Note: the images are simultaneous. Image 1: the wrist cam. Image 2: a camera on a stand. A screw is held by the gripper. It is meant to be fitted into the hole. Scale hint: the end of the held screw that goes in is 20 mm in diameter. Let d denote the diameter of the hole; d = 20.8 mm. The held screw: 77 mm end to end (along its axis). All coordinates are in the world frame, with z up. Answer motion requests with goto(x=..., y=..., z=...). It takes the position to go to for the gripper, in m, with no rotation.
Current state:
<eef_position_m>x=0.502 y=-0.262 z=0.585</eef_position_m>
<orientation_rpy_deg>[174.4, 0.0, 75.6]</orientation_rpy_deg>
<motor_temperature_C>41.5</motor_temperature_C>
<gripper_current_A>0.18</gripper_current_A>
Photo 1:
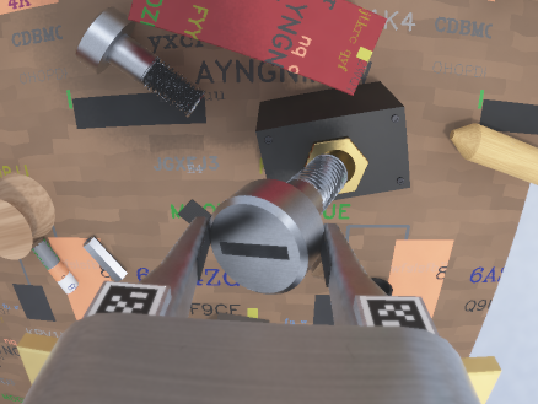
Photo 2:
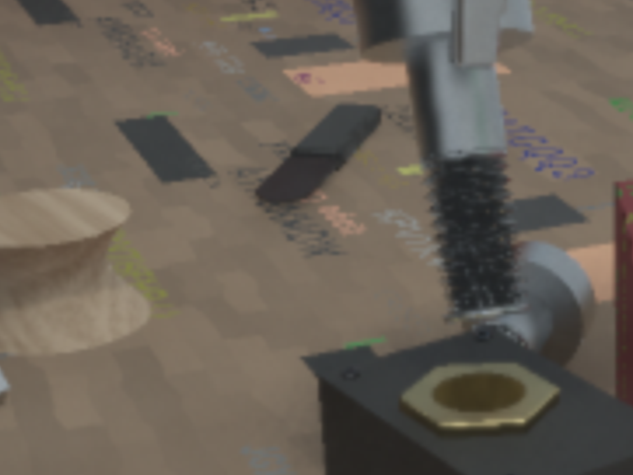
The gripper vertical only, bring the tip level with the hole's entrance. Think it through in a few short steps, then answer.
Now at x=0.502 y=-0.262 z=0.585
Move by x=0.000 y=0.000 z=-0.015
x: 0.502 + 0.000 = 0.502
y: -0.262 + 0.000 = -0.262
z: 0.585 - 0.015 = 0.570
=> goto(x=0.502, y=-0.262, z=0.570)

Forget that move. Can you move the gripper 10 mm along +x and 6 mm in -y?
goto(x=0.512, y=-0.268, z=0.585)
